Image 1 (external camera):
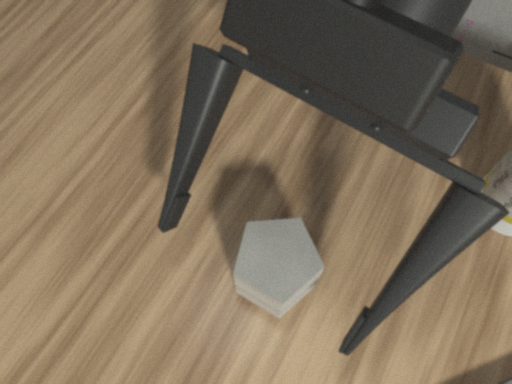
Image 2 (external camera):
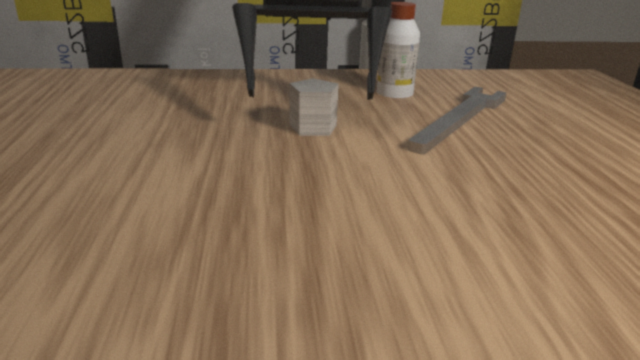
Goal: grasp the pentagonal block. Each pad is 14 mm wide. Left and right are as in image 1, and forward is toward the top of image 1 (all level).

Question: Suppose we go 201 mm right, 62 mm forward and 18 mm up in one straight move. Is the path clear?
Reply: No
